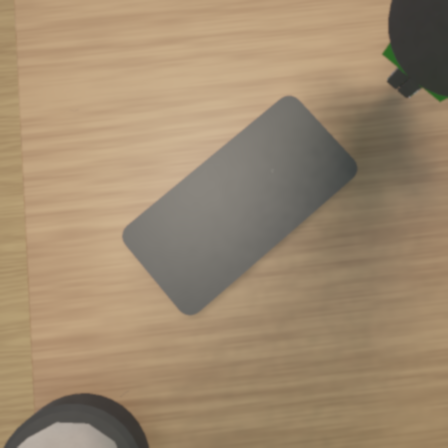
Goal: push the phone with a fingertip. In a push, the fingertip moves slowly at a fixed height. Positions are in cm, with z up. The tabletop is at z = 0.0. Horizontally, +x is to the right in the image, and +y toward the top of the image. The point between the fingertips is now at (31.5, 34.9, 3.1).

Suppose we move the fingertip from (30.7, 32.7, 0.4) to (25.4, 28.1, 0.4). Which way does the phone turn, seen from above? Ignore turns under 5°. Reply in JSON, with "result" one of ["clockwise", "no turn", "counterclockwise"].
{"result": "clockwise"}
